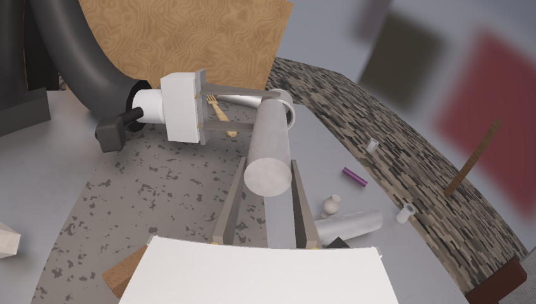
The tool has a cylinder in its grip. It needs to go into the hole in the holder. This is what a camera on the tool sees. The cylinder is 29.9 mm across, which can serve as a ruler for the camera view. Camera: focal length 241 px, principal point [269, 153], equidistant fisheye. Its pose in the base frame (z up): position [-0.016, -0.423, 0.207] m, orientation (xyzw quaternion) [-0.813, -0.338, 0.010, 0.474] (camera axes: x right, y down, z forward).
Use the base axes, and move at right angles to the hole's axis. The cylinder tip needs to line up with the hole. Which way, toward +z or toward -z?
-z

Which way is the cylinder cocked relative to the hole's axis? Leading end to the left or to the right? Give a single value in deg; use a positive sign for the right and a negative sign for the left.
0

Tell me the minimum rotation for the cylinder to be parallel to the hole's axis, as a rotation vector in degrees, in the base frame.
[0, 0, 0]

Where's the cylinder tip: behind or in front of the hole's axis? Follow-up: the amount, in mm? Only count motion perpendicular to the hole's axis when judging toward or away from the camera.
in front, 5 mm

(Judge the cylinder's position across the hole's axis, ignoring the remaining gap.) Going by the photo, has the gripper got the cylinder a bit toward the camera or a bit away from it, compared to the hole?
A bit toward the camera, 5 mm.

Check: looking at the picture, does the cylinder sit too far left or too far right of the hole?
Too far left

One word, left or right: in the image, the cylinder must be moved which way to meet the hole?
right

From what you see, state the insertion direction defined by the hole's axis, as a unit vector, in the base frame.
[-0.55, 0.83, -0.07]

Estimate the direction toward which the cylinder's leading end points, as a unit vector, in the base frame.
[-0.55, 0.83, -0.07]
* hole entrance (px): [277, 117]
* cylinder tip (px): [271, 112]
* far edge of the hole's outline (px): [276, 130]
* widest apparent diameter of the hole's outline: 29 px
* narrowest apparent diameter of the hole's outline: 27 px
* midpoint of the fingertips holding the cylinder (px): [268, 163]
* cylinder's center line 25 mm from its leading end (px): [270, 122]
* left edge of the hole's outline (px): [262, 117]
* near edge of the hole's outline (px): [277, 103]
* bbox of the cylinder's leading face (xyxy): [256, 98, 285, 125]
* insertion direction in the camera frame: [0.03, -0.51, 0.86]
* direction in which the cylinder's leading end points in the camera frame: [0.03, -0.51, 0.86]
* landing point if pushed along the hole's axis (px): [271, 112]
